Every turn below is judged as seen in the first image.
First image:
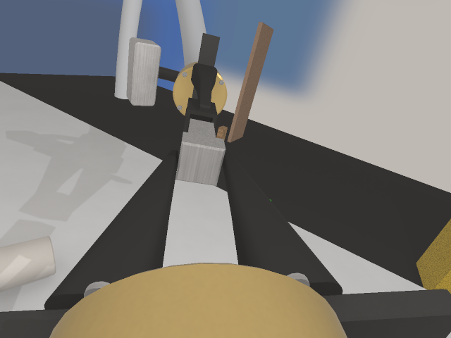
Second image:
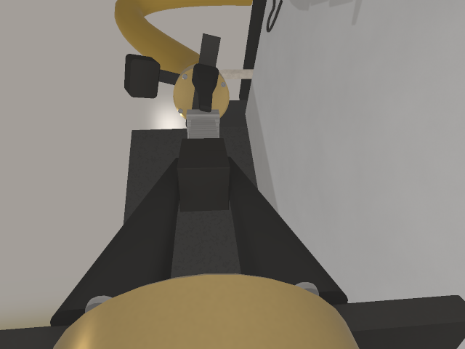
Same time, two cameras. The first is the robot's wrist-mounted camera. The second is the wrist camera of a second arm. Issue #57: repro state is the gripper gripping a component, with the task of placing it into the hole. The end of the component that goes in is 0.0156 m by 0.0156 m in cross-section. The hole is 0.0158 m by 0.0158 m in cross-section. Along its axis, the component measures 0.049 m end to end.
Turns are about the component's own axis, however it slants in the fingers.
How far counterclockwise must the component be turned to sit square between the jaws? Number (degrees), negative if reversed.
+11
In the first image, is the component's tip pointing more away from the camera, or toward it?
Away
